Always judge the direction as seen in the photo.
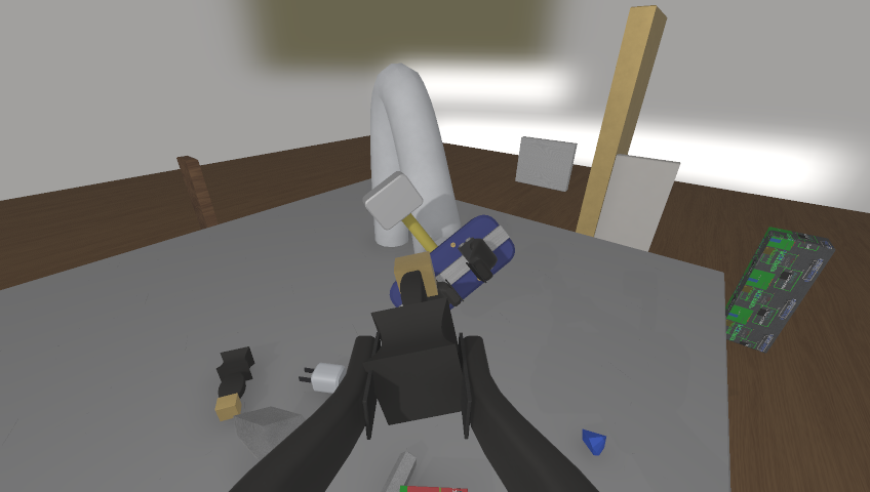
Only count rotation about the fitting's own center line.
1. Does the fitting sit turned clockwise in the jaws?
no
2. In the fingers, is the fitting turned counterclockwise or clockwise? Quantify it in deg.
counterclockwise, 12.5°
